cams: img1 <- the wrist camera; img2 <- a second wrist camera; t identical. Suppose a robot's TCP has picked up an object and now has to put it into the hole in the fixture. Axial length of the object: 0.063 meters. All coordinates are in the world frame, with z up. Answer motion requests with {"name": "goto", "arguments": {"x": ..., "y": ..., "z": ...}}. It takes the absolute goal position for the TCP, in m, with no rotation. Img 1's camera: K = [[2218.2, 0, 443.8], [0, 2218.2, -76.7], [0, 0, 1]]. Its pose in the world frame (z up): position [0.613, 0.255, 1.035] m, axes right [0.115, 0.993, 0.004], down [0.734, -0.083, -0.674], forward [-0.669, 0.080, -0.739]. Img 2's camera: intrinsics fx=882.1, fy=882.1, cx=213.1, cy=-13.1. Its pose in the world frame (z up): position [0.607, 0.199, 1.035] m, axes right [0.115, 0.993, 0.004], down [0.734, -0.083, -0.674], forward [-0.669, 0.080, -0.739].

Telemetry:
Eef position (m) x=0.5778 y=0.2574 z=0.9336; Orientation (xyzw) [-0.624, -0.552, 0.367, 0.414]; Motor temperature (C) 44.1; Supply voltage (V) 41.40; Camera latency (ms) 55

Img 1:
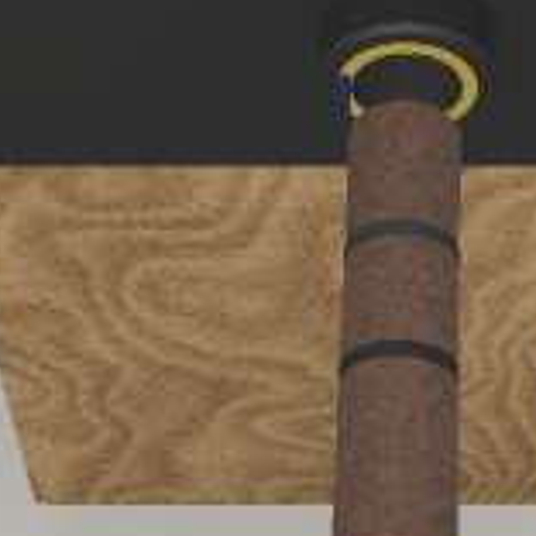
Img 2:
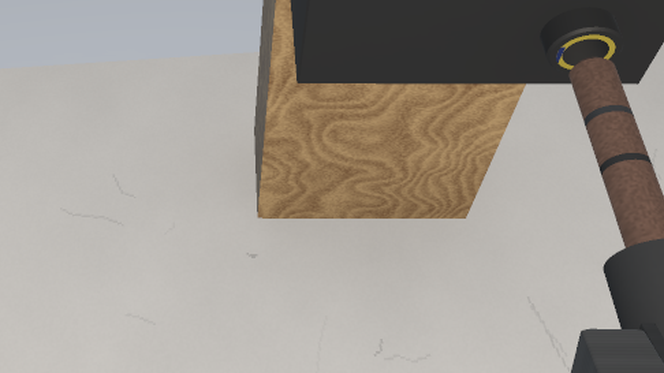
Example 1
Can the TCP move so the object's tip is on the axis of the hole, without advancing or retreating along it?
{"name": "goto", "arguments": {"x": 0.5778, "y": 0.2575, "z": 0.9335}}
